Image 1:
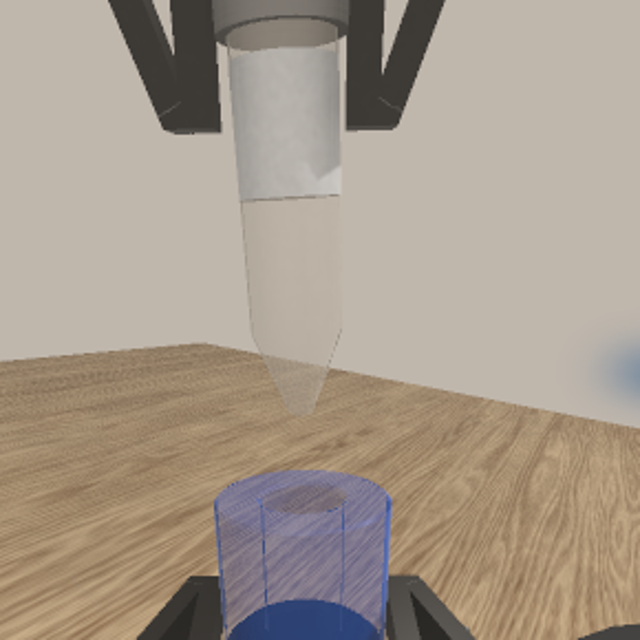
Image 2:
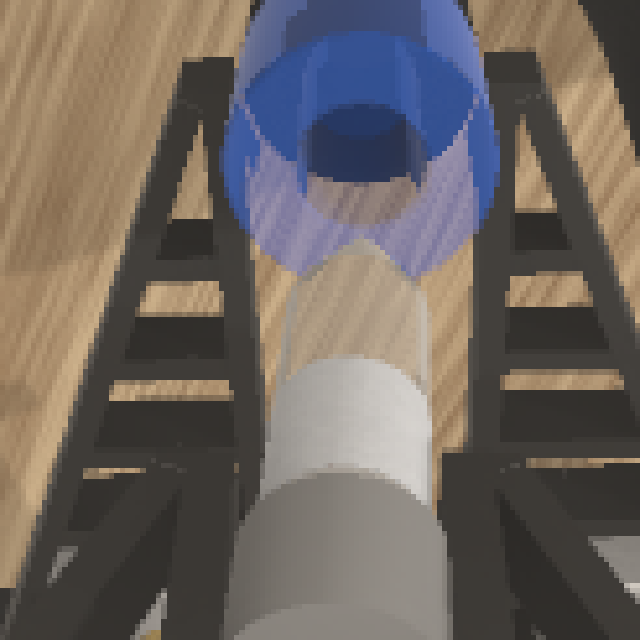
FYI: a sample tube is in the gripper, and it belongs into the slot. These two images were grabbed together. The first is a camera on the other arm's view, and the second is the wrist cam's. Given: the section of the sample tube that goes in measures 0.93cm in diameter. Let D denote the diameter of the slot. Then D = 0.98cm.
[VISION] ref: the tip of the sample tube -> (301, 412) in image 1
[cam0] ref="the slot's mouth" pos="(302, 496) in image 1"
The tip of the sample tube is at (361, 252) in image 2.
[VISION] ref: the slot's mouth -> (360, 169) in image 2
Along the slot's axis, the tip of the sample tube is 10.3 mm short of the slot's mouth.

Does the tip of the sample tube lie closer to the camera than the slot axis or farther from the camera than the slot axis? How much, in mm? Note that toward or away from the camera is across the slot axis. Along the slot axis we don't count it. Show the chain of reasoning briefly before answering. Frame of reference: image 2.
Image 2: tip at (361, 252), slot at (360, 169)
Image 1: tip at (301, 412), slot at (302, 496)
Let g be the gap along the axis, d the offset away from image 2's camera, and s the offset to the right in image 2
s ≈ 0.0 mm
In image 2 it looks 5.7 mm out along the axis: 0.4 g + 0.92 d = 5.7
In image 1 it looks 9.0 mm out along the axis: 0.94 g - 0.35 d - 0.01 s = 9.0
Solving: g = 10.2 mm, d = 1.7 mm
Answer: 1.7 mm farther
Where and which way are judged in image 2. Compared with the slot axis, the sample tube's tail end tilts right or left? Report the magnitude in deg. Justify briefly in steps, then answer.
Tip at (361, 252)
30 mm back along its center line: (343, 534)
If it were straight, that would be at (362, 513)
The difference has a component of 19.4 px left
At about 19.01 px/mm, that's 19.4 / 19.01 = 1.0 mm
Its tail end leans asin(1.0 / 30) = 2° that way, so its tip points right
Answer: 2° left
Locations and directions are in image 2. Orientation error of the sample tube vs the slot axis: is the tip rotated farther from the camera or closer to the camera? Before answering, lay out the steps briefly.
If it were straight, the sample tube would be seen about 27° from end-on
It's seen about 30° from end-on
Its tail end leans 30 - 27 = 3° farther from the camera, so its tip points closer to the camera
Answer: closer
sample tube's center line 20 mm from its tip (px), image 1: (290, 198)
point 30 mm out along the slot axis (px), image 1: (298, 203)
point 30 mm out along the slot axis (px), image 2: (361, 380)
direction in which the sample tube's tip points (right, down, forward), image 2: [0.04, -0.58, 0.81]
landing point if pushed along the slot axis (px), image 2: (360, 190)
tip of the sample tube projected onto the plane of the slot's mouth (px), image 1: (302, 502)
